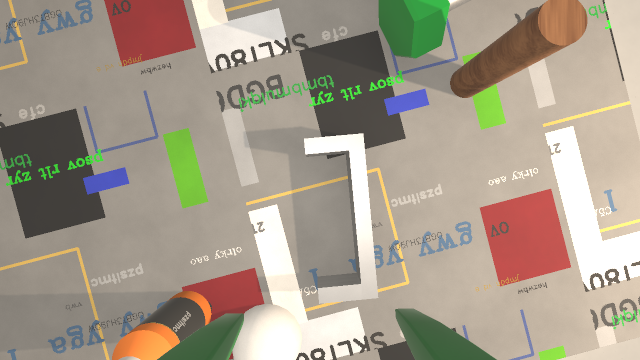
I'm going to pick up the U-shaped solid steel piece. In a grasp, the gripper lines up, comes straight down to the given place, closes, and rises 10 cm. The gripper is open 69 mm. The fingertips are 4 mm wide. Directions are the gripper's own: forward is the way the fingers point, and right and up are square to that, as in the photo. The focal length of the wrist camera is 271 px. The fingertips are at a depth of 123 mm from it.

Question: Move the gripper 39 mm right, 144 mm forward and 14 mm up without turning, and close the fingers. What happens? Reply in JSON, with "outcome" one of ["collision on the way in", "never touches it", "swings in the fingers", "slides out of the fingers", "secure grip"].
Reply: {"outcome": "secure grip"}

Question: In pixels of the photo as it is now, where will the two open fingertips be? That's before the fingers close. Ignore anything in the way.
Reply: (322, 226) and (392, 224)

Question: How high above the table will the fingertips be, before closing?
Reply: 13 mm
